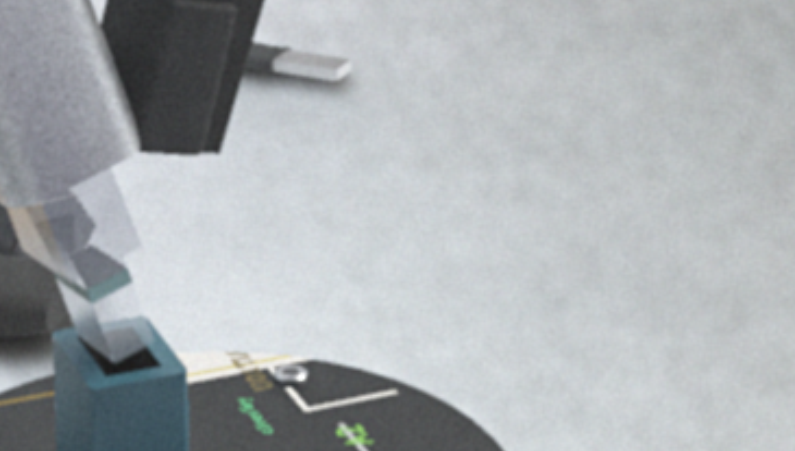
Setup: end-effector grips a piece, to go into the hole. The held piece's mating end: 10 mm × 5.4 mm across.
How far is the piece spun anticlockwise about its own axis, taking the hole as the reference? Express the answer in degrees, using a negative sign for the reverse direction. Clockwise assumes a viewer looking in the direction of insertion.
+8
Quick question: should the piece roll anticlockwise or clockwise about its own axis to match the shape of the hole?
Clockwise
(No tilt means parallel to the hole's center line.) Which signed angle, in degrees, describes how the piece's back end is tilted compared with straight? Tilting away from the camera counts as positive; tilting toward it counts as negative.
-2°
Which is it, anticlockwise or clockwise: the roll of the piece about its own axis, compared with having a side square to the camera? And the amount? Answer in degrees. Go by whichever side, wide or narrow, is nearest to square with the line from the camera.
Anticlockwise, 16 degrees
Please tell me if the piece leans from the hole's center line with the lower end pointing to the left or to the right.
Right
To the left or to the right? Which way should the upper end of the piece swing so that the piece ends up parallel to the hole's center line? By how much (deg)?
Right, 17 degrees
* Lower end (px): (117, 340)
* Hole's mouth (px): (119, 351)
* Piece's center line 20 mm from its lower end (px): (62, 196)
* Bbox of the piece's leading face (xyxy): [81, 318, 153, 362]
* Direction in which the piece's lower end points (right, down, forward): [0.22, 0.88, 0.42]
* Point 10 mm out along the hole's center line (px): (117, 275)
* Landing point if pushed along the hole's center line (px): (117, 350)
